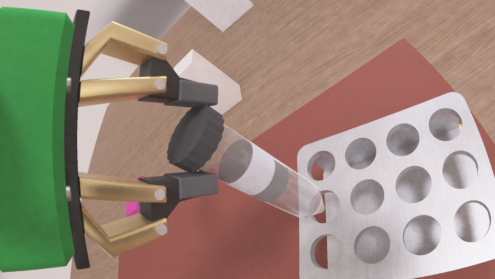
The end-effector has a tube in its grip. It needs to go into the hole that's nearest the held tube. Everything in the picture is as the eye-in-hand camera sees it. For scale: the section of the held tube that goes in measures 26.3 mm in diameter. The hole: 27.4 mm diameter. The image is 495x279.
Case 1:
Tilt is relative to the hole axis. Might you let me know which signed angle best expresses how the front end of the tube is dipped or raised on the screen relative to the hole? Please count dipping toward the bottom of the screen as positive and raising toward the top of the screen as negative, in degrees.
+1.8°
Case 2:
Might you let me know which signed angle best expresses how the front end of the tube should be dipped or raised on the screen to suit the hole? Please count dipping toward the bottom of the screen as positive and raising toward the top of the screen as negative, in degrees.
-1.8°
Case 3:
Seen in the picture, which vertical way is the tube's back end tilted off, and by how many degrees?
Up, 1.8°
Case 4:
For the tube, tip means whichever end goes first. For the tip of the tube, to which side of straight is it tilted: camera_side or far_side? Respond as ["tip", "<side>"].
["tip", "camera_side"]
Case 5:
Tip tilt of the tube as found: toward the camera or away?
As found, the tip is tilted 4.3° toward the camera.
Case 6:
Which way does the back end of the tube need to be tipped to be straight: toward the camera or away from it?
The back end needs to be tipped toward the camera.
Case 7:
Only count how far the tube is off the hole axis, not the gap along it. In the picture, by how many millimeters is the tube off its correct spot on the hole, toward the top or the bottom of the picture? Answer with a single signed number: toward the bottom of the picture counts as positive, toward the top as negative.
+2.6 mm
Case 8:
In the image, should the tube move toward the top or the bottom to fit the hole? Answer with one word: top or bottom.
top
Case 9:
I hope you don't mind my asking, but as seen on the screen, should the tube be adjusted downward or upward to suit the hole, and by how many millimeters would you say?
Upward, 2.6 mm
